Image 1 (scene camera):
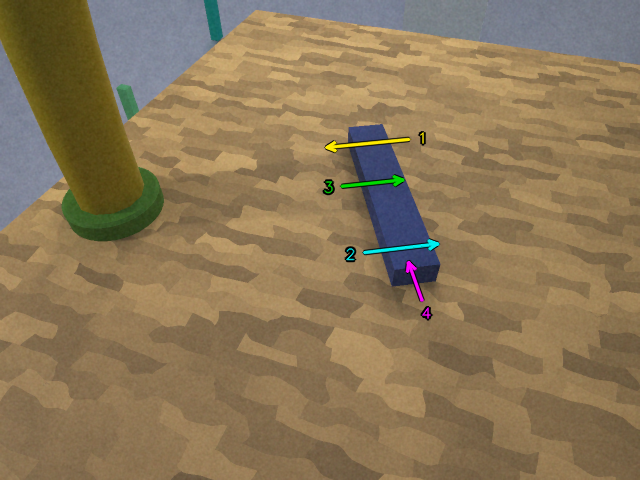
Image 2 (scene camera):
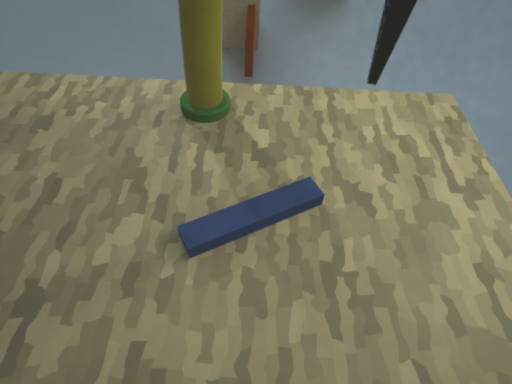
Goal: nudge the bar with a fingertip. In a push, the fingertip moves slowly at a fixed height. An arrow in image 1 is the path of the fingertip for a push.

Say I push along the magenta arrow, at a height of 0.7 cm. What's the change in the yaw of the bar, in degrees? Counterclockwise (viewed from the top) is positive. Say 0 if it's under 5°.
0
